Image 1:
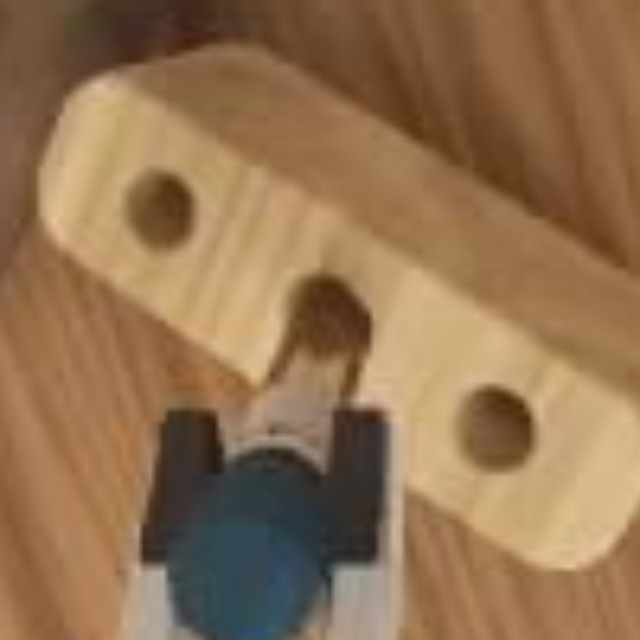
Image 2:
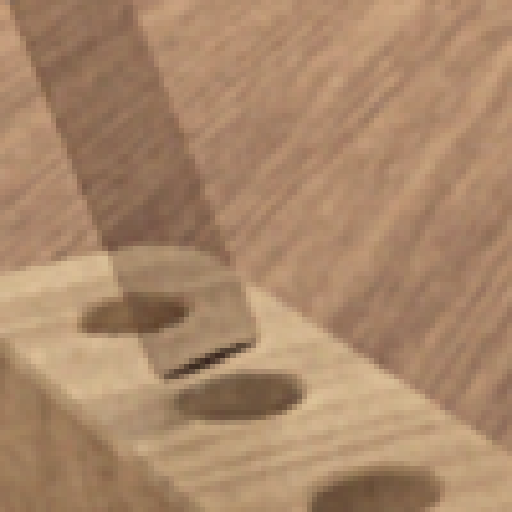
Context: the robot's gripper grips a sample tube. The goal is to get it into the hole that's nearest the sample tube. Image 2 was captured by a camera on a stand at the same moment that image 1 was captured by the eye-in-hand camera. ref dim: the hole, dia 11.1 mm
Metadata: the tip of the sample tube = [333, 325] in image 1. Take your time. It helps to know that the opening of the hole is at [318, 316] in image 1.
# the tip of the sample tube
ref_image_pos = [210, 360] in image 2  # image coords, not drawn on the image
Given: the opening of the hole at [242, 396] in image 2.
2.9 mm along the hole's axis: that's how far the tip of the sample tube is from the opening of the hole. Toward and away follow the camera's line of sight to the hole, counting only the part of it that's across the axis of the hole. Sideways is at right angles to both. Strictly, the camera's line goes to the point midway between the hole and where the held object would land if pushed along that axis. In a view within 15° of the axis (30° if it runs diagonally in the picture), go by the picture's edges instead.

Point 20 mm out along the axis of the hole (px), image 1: [241, 362]
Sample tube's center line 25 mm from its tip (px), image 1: [309, 390]
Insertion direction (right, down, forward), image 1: [0.32, -0.27, 0.91]
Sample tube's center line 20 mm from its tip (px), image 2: [131, 157]
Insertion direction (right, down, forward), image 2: [0.03, 0.96, 0.28]
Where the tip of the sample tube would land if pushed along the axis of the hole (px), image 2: [212, 389]
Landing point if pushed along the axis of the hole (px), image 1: [343, 319]
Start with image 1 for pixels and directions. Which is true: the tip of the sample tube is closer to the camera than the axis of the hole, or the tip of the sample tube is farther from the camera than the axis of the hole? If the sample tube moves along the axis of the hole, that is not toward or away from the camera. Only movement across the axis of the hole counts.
Closer
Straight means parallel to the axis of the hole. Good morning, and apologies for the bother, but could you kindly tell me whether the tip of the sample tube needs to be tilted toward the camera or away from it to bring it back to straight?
Toward
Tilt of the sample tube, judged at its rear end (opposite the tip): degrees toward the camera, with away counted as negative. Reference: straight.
18°
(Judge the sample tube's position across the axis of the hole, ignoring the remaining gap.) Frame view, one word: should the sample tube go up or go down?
up
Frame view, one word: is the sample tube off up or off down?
down
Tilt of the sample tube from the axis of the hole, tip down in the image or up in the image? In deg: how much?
11° up
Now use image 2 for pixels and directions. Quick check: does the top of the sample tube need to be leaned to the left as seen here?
No.
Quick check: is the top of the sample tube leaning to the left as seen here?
Yes.
